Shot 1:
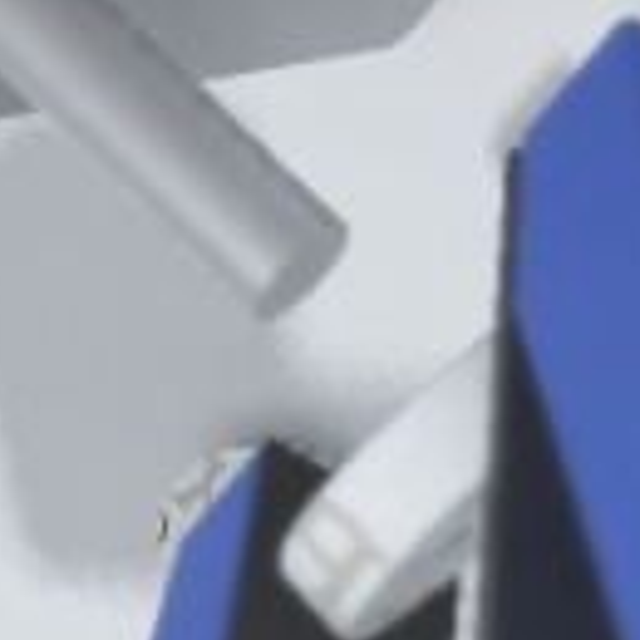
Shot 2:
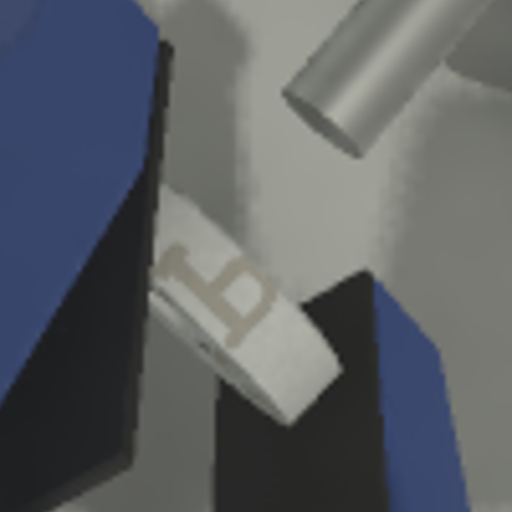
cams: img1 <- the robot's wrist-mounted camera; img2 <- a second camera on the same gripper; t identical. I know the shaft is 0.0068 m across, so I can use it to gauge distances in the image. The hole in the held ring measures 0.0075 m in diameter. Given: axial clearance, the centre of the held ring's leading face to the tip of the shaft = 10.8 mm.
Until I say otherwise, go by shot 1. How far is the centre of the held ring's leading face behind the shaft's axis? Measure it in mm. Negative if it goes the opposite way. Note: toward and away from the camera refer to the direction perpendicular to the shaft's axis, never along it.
-0.7
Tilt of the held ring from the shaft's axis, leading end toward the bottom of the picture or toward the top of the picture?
Up
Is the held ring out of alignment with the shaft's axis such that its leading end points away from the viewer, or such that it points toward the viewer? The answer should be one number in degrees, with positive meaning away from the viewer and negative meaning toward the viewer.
-2.2
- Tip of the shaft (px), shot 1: x=302, y=273
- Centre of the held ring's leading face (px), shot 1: x=443, y=422
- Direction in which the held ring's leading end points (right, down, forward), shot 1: [-0.68, -0.72, 0.15]
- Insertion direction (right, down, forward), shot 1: [-0.72, -0.67, 0.19]
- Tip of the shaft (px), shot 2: x=321, y=124
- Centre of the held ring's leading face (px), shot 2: x=218, y=254
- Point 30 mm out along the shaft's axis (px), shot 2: x=21, y=482
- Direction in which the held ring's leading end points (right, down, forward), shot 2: [0.68, -0.71, 0.16]
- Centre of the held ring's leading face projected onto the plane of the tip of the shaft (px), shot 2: x=326, y=126
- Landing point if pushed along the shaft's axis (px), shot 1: x=293, y=277
